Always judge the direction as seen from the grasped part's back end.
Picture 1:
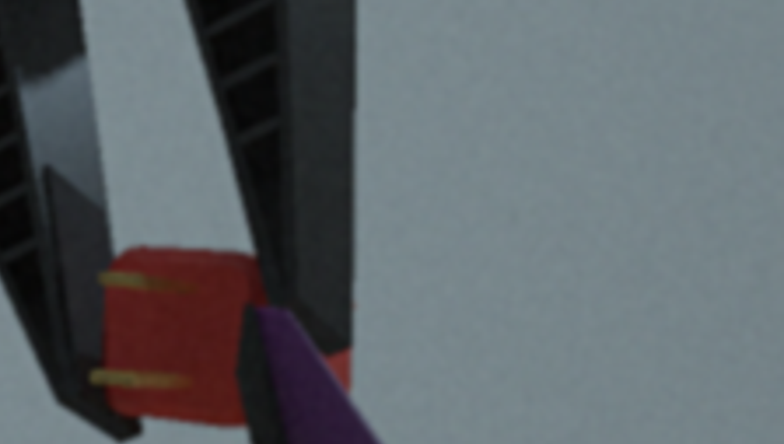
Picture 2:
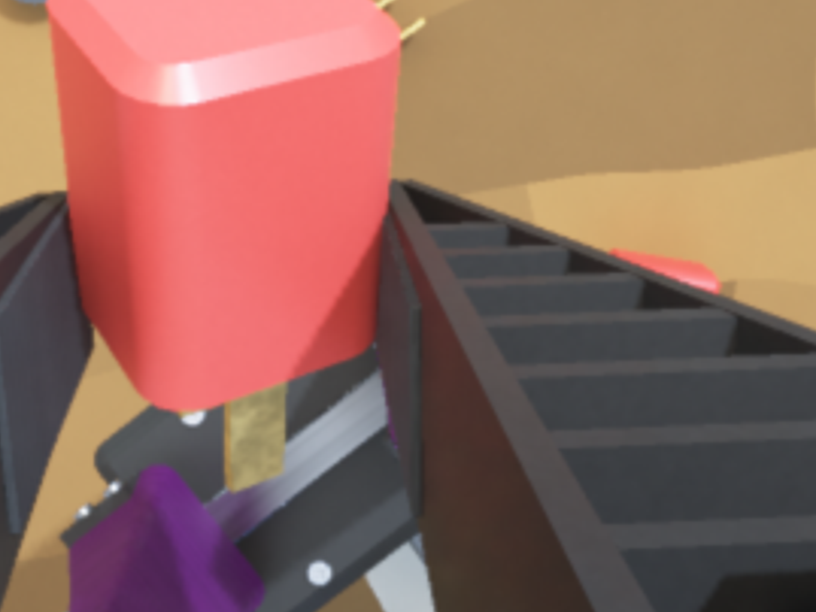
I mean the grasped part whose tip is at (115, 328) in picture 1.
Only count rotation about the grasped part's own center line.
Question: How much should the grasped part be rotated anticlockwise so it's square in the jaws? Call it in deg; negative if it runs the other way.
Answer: -27
